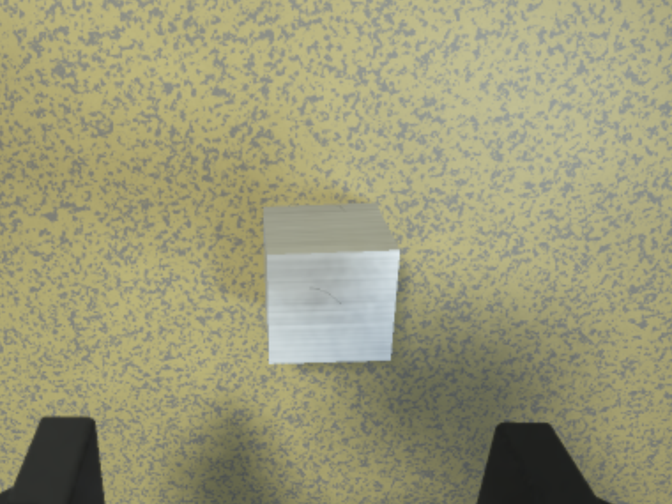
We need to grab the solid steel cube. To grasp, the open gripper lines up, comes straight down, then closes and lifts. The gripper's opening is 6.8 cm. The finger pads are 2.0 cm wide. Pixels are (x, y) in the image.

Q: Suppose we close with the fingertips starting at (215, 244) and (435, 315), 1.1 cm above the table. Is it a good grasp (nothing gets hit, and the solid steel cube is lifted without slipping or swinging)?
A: Yes
